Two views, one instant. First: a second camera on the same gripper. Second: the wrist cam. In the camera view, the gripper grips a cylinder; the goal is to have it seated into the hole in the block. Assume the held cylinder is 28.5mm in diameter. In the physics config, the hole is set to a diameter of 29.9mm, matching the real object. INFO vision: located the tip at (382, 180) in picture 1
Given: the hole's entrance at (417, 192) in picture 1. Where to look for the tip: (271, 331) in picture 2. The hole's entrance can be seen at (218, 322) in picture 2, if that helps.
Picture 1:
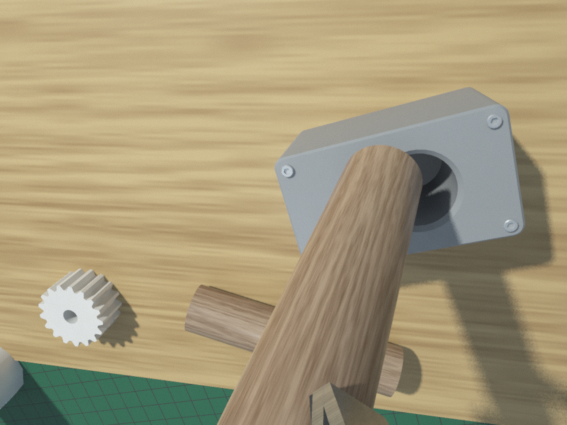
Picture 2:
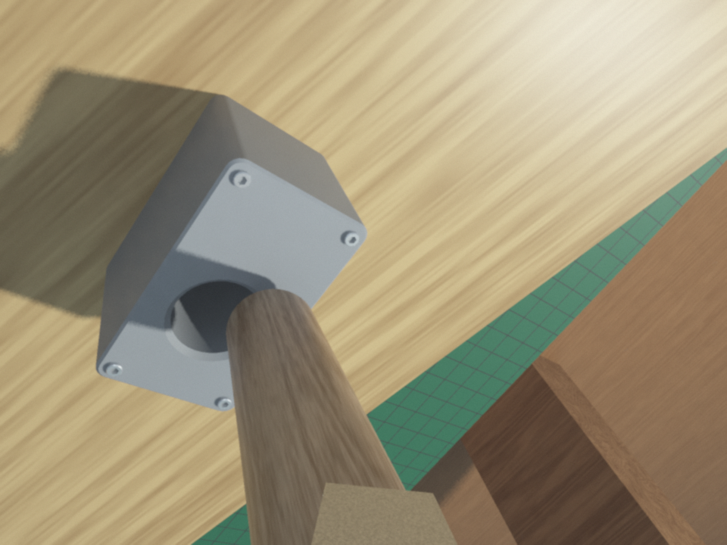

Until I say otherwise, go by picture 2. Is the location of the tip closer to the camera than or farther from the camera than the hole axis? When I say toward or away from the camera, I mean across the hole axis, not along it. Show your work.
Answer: Picture 2: tip at (271, 331), hole at (218, 322)
Picture 1: tip at (382, 180), hole at (417, 192)
Let g be the gap along the axis, d the offset away from picture 2's camera, and s the offset to the right in picture 2
s ≈ 16.2 mm
In picture 2 it looks 5.6 mm out along the axis: 0.62 g + 0.78 d - 0.05 s = 5.6
In picture 1 it looks -7.2 mm out along the axis: 0.32 g - 0.6 d - 0.73 s = -7.2
Solving: g = 12.0 mm, d = -1.3 mm
Final answer: closer

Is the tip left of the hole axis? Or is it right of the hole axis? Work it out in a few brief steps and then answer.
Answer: Tip at (271, 331), hole at (218, 322)
Gap along the axis ≈ 12.0 mm
Pushed straight in, it lands at (266, 309)
Its miss has a component of 49.7 px right
Scale that way ≈ 3.08 px/mm
Offset = 49.7 / 3.08 = 16.1 mm
Final answer: right

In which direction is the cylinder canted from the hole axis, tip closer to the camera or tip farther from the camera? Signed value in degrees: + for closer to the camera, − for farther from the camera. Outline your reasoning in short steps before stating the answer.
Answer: If it were straight, the cylinder would be seen about 40° from end-on
It's seen about 23° from end-on
Its back end leans 40 - 23 = 17° closer to the camera, so its tip points farther from the camera
Final answer: -17
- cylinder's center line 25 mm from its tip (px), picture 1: (368, 218)
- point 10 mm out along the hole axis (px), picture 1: (419, 200)
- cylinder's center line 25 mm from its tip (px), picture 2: (282, 365)
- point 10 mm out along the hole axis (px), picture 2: (220, 341)
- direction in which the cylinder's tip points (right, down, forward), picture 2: [-0.25, -0.28, 0.93]
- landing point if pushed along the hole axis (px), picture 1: (381, 171)

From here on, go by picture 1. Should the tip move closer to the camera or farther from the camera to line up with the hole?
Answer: farther
